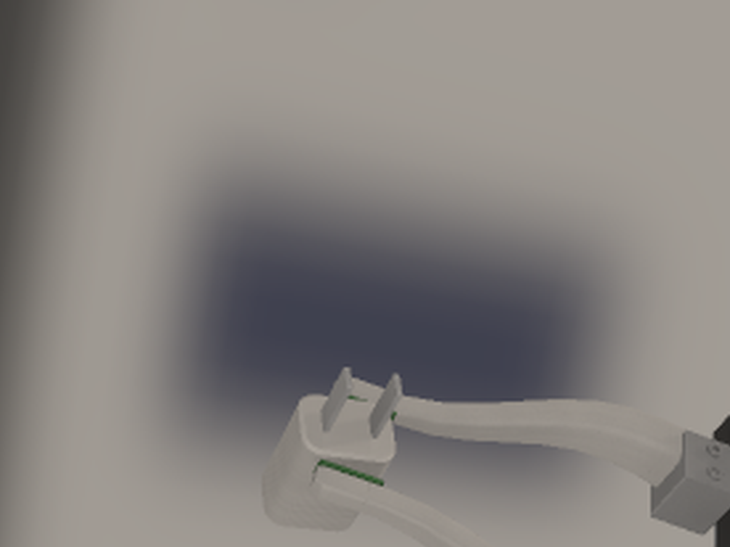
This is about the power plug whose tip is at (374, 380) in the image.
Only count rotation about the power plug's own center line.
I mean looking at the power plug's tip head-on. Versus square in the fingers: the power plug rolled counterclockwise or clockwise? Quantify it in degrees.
Counterclockwise, 16°

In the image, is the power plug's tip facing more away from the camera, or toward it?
Toward
